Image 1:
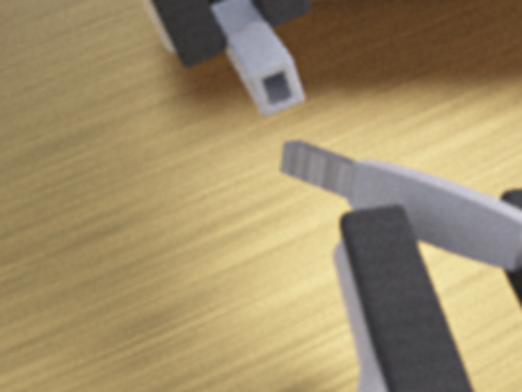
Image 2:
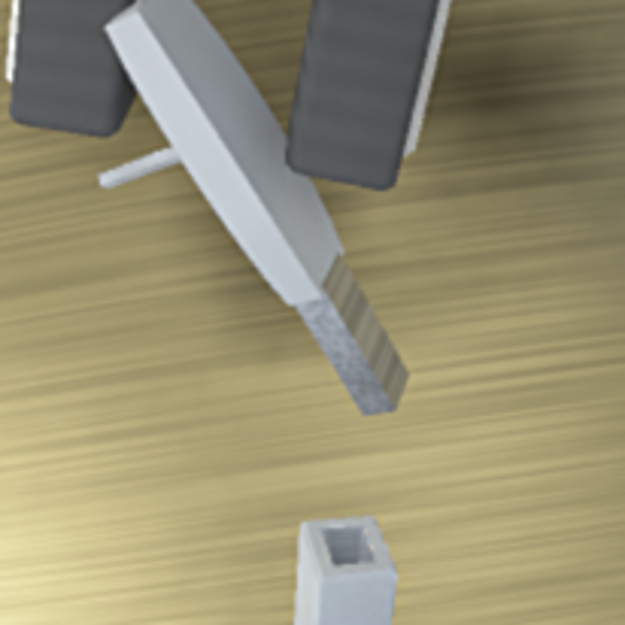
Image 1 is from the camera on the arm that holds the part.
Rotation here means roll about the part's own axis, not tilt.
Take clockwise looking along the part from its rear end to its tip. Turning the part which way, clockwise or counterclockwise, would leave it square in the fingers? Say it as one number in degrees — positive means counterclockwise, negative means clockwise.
18
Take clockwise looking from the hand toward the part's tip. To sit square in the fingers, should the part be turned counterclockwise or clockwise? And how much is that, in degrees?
Counterclockwise, 18°
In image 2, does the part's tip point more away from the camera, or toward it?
Away
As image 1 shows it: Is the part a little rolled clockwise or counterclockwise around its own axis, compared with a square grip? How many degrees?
Clockwise, 18°
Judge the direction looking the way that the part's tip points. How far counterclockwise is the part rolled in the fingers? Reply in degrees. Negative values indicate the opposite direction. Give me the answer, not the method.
-18
